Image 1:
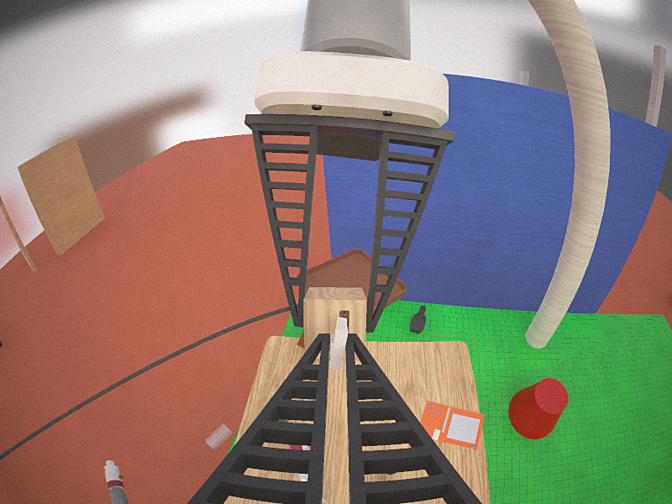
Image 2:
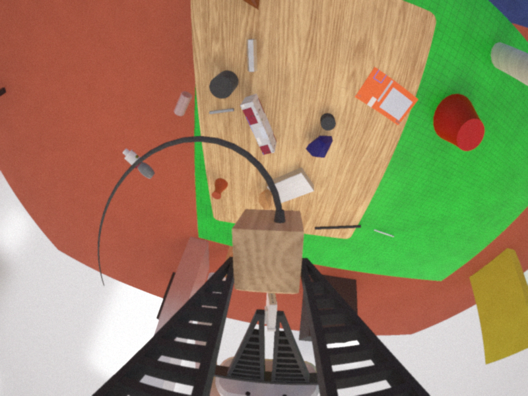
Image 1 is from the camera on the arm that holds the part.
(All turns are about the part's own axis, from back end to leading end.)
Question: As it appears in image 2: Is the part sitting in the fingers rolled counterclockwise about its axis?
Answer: yes
